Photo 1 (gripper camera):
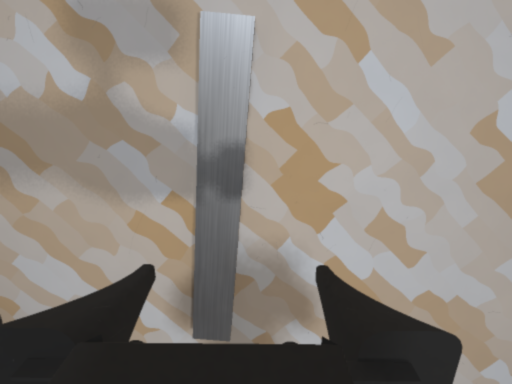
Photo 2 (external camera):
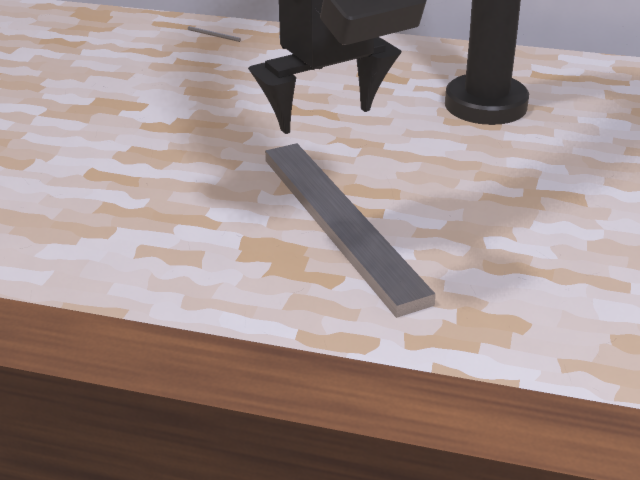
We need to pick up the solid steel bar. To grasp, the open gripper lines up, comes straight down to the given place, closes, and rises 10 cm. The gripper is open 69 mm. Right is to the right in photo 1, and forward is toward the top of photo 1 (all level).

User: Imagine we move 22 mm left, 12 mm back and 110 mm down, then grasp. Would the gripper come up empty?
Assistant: No

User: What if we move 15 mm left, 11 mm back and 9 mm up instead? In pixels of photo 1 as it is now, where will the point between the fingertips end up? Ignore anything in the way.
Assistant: (197, 307)

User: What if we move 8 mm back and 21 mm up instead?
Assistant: (231, 324)
